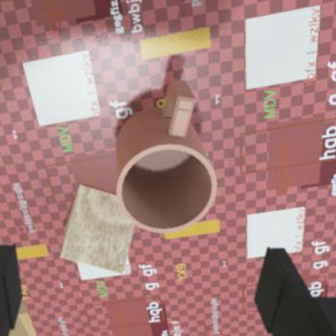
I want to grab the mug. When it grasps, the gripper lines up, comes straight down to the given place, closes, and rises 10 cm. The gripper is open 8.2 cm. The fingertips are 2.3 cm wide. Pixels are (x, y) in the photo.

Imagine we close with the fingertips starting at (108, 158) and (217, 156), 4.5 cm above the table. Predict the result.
It's held firmly, and lifts cleanly.
